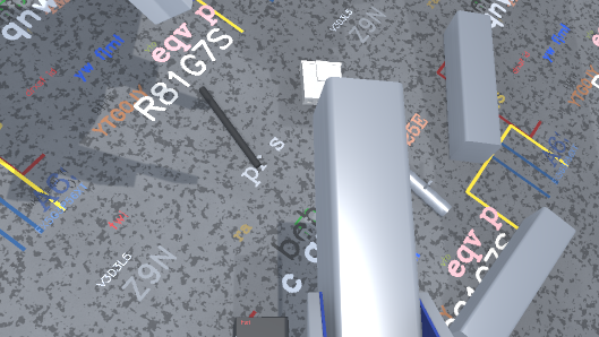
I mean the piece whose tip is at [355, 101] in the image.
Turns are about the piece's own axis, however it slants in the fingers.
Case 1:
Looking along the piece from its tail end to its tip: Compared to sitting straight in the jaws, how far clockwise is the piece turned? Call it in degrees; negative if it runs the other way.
+10

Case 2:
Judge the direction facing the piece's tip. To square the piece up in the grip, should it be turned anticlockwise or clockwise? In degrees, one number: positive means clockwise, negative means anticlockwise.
+10

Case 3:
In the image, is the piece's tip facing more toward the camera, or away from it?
away

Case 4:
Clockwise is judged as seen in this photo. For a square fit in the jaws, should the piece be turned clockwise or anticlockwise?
anticlockwise
